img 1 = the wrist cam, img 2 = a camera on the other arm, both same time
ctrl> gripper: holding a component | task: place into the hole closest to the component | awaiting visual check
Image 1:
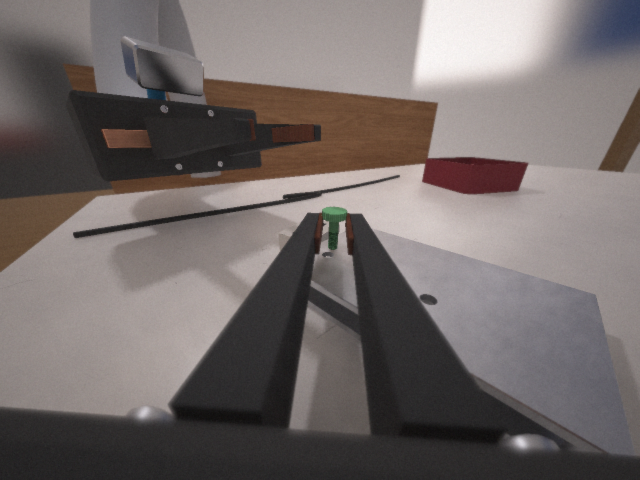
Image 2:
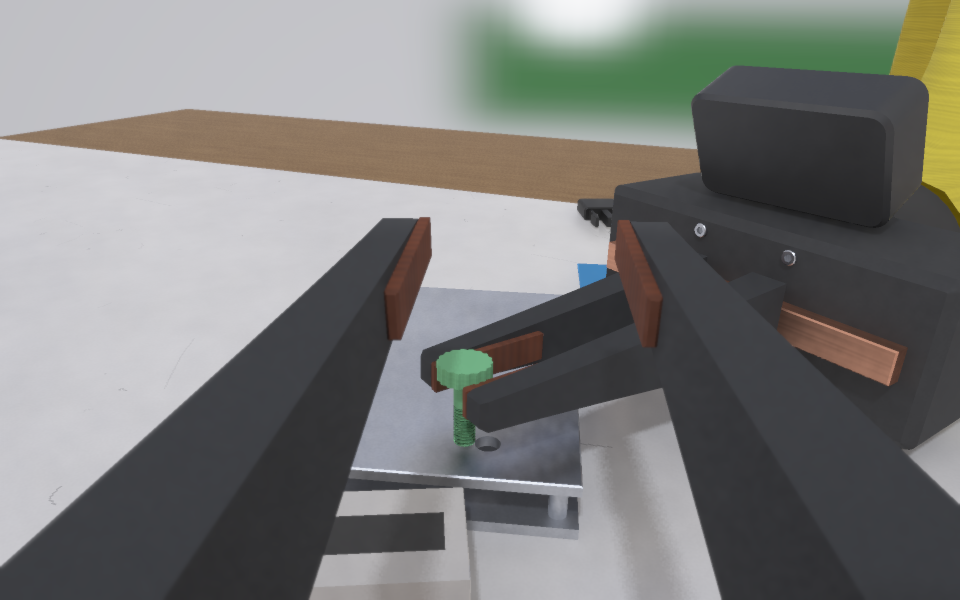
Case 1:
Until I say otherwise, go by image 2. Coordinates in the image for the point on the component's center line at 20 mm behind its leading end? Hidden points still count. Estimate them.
(464, 374)
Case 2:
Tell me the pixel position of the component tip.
(464, 440)
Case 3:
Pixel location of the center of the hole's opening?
(487, 443)
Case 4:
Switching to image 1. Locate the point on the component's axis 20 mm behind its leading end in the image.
(334, 216)
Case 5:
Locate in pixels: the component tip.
(332, 247)
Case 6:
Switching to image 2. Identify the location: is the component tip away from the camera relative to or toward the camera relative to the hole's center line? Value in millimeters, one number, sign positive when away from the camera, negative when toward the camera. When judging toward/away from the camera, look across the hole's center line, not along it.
-1.2
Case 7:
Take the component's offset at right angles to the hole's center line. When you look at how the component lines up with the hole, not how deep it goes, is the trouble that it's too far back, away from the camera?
No
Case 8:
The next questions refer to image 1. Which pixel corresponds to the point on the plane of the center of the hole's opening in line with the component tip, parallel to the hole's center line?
(332, 250)
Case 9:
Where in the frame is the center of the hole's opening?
(328, 254)
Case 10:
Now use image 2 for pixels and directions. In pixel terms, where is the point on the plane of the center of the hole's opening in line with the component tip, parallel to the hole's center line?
(464, 445)
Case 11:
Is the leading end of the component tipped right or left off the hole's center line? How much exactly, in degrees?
0°
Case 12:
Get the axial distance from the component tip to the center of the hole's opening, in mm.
1.6 mm
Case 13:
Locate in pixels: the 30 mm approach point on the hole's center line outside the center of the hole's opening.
(490, 344)
